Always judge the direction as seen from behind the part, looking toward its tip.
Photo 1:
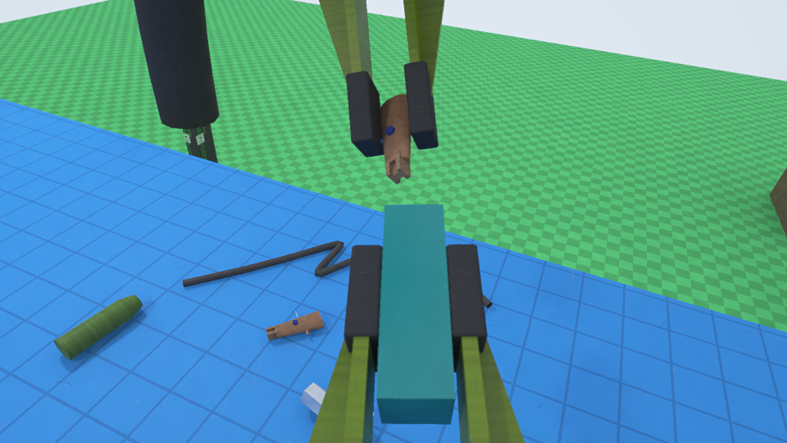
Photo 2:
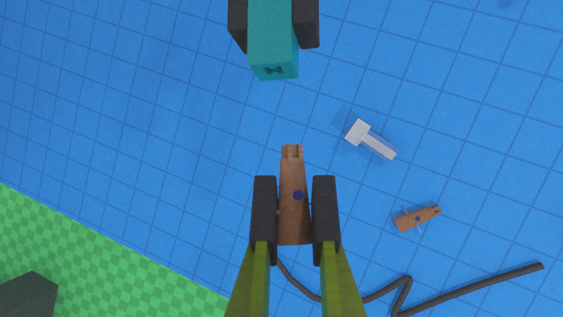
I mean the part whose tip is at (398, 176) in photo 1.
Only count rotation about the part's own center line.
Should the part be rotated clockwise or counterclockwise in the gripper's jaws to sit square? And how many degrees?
counterclockwise, 26.2°
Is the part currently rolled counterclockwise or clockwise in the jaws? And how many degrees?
clockwise, 26.2°
